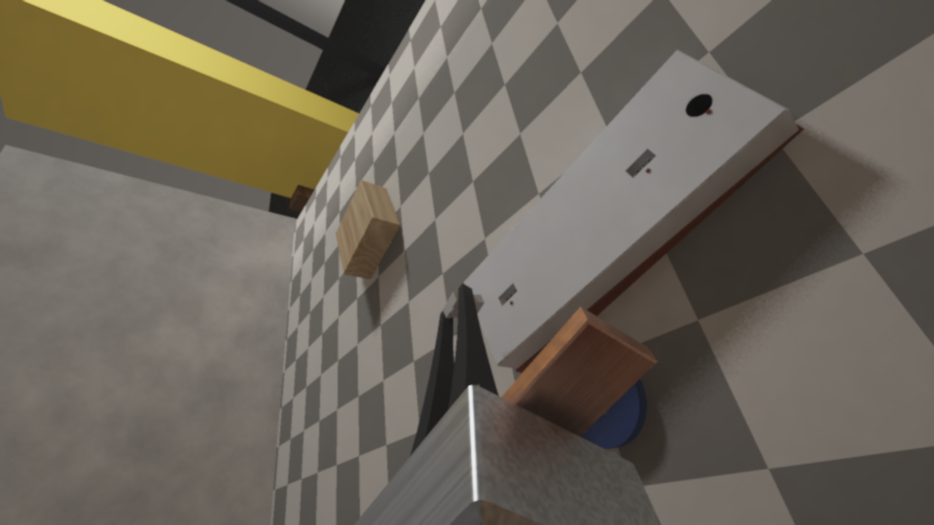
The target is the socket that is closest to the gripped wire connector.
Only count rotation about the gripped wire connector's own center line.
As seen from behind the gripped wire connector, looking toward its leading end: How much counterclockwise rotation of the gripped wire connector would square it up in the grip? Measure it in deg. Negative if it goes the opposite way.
7
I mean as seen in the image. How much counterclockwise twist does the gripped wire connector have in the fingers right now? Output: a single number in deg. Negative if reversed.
-7
